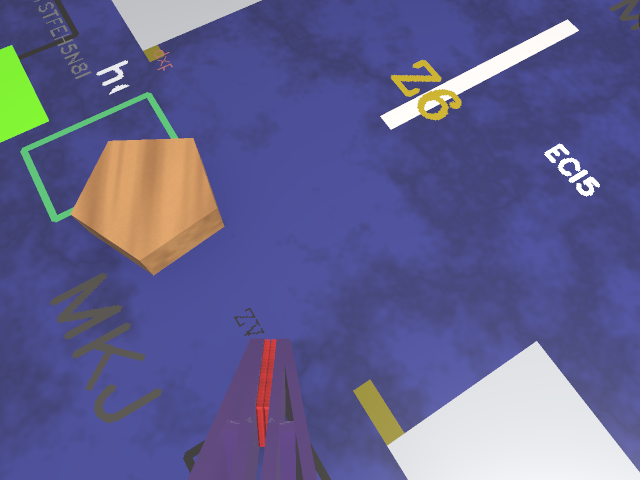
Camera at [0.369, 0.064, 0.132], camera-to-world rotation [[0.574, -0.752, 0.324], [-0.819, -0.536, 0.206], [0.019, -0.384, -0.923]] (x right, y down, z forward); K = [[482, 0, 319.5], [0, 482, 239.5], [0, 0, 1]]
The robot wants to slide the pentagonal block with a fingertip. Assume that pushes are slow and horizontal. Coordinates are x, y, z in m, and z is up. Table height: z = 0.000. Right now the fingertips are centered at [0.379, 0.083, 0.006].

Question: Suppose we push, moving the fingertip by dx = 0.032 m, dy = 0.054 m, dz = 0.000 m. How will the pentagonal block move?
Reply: It slides, and turns counterclockwise by about 45° (seen from above).
